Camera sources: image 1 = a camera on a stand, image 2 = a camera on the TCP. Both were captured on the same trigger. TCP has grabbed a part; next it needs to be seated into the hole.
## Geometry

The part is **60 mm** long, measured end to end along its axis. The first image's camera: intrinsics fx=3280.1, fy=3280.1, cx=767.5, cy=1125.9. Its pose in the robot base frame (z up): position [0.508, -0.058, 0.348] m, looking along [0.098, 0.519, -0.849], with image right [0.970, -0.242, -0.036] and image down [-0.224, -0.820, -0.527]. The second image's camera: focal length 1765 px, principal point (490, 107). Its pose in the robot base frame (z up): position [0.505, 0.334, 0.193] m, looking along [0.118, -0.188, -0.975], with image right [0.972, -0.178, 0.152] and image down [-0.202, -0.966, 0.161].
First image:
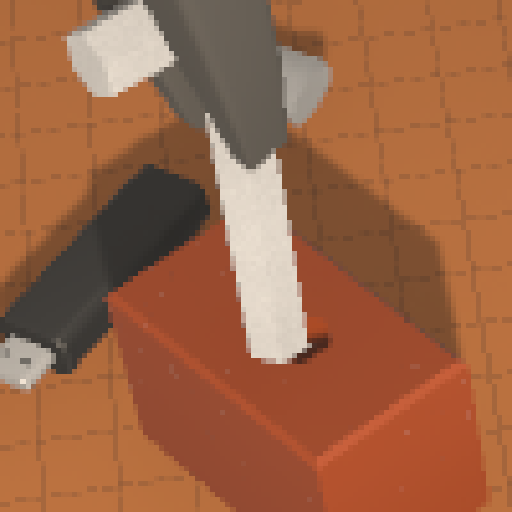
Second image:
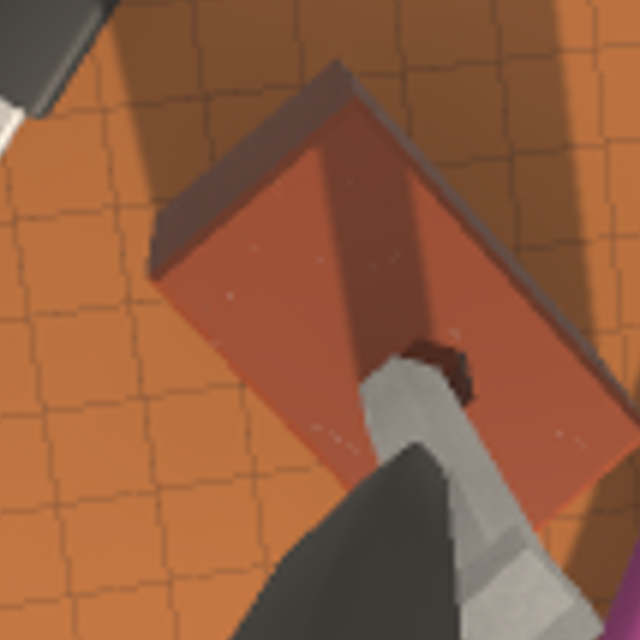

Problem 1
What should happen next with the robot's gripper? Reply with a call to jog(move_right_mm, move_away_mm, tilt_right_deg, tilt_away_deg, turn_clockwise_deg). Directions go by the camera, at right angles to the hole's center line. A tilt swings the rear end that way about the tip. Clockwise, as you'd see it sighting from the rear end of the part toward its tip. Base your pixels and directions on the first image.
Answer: jog(2.7, 0.7, -2, -3, 0)

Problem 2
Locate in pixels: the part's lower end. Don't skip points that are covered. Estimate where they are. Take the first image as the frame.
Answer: (278, 343)

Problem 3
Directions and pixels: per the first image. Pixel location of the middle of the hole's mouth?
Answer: (297, 338)

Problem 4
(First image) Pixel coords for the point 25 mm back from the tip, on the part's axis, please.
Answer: (251, 195)

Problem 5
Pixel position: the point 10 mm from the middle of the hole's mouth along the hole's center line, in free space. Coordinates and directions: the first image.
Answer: (285, 283)

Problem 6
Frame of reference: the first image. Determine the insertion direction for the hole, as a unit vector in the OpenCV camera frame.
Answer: [0.04, 0.53, 0.85]

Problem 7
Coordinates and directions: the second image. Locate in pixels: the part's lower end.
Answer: (402, 398)

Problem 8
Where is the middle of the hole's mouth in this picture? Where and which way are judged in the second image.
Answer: (428, 384)

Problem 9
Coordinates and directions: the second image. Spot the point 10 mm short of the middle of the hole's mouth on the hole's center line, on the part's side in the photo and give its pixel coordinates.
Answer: (440, 418)

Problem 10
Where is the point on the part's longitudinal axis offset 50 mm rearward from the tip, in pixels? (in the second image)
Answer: (494, 591)

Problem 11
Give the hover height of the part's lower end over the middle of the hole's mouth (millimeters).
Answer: 0.4 mm

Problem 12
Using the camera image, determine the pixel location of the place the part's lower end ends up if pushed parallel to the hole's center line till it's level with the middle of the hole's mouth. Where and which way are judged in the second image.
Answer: (402, 397)

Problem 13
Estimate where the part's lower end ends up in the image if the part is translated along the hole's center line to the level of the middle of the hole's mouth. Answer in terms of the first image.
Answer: (278, 345)

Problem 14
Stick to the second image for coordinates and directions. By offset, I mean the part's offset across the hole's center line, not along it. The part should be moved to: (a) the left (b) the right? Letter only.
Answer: b
